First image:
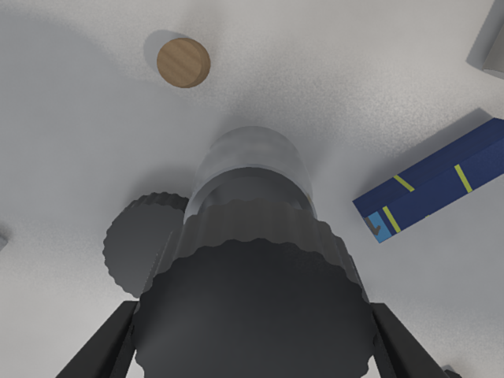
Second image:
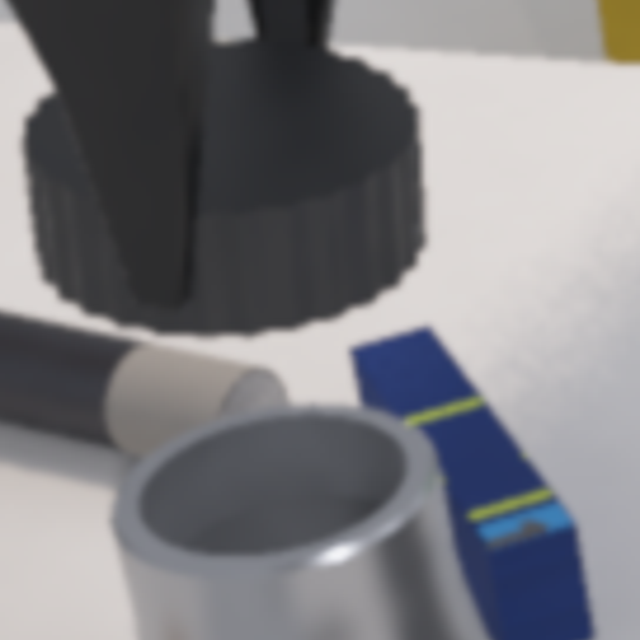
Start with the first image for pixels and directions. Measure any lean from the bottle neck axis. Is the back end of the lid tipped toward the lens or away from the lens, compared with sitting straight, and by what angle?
Away from the lens, 6.4°

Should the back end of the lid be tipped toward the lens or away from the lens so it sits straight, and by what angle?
Toward the lens, 6.4°

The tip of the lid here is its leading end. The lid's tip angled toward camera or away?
toward

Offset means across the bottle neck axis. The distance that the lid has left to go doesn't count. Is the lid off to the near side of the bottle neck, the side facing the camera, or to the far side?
far

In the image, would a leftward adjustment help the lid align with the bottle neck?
Yes

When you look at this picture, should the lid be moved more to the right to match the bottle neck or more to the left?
left

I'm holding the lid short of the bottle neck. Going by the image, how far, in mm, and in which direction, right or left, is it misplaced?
1.5 mm, right
